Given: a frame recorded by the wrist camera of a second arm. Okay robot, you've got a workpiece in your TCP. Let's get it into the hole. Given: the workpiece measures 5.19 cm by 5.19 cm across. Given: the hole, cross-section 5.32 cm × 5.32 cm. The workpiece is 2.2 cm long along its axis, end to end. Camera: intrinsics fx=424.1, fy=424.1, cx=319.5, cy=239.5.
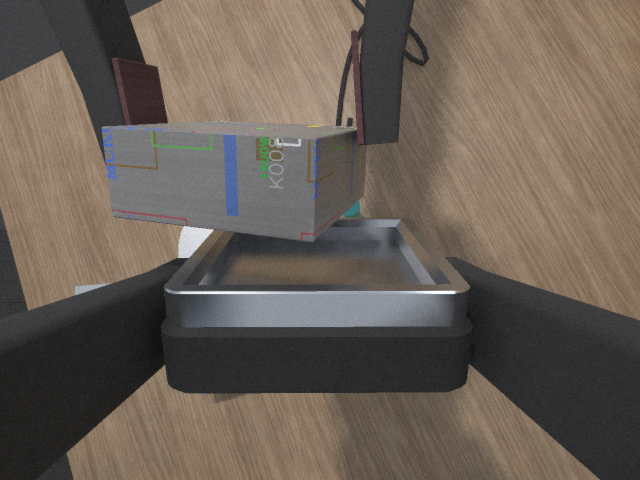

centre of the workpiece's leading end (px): (255, 205)
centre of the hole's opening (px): (317, 244)
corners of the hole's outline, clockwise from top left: (237, 221), (396, 221), (439, 280), (194, 281)
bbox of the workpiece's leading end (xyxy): [112, 183, 364, 242]
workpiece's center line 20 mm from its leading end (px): (254, 132)
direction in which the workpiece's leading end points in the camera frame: [-0.03, 0.95, 0.31]
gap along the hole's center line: 9.7 mm
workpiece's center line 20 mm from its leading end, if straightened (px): (252, 132)
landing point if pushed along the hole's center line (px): (256, 238)
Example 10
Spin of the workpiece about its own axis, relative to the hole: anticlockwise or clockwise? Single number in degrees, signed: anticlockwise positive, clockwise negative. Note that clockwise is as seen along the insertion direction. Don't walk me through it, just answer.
-17.8
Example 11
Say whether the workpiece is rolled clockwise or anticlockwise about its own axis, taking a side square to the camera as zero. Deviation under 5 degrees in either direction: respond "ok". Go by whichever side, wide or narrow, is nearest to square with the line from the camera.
clockwise
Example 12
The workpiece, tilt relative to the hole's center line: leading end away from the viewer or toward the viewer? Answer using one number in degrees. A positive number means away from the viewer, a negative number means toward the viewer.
1.3
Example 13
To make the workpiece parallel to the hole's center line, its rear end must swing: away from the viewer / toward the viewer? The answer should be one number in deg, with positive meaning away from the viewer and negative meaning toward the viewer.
1.3
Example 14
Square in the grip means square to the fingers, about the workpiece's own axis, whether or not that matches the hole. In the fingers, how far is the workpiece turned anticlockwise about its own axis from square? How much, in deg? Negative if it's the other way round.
-12.2
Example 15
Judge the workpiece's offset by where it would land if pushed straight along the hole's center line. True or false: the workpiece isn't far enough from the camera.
False
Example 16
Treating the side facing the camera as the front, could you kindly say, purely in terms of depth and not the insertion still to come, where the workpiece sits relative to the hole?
Behind it
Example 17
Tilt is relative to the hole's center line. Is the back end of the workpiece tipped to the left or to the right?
right
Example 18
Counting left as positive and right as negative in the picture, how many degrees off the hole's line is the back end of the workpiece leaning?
-1.6°
